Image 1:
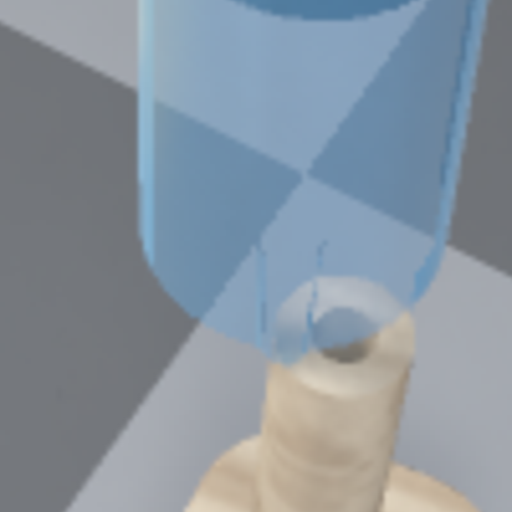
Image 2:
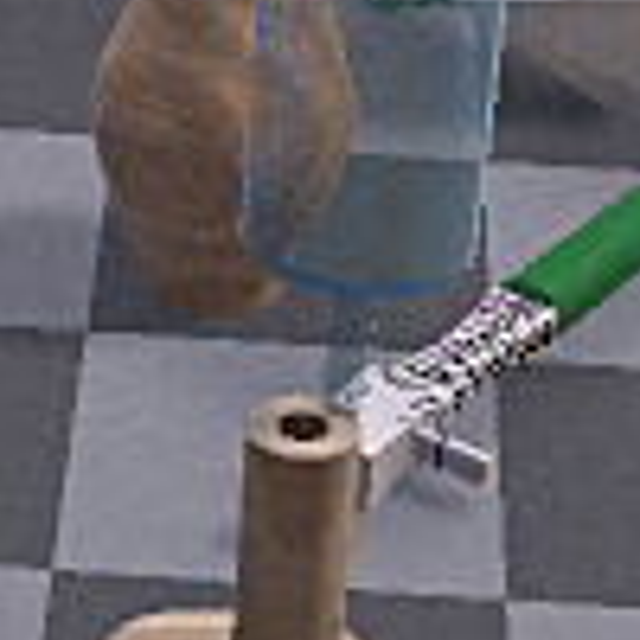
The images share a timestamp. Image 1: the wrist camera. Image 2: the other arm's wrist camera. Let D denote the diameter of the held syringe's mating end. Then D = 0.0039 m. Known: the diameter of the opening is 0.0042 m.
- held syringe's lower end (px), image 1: x=283, y=343
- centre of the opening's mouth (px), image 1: x=344, y=334
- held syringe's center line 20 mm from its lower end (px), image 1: x=297, y=168
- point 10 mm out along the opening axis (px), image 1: x=359, y=248
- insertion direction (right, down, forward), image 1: [-0.05, 0.60, 0.80]
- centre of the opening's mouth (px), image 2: x=303, y=426
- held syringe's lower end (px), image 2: x=341, y=407
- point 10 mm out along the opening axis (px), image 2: x=312, y=318
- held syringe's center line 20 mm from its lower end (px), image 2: x=363, y=182
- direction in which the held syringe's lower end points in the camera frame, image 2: [-0.06, 0.84, 0.54]
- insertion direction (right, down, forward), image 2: [-0.05, 0.82, 0.57]
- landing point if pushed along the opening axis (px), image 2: x=341, y=409
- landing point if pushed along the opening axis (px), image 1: x=283, y=345

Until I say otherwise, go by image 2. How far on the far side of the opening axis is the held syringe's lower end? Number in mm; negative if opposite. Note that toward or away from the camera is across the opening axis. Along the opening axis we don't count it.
3

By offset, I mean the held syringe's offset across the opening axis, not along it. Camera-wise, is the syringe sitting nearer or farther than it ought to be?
farther

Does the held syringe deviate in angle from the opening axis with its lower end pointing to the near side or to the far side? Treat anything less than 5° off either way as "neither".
neither

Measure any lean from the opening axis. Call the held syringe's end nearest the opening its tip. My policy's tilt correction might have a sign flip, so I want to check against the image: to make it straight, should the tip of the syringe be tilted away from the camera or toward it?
The tip should be tilted away from the camera.

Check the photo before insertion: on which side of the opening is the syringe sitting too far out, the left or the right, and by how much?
The right, 3 mm

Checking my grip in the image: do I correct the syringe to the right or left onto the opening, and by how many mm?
Left, 3 mm

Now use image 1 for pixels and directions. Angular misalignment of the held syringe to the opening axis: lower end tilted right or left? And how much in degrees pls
1° right

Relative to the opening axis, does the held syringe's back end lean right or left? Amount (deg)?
1° left
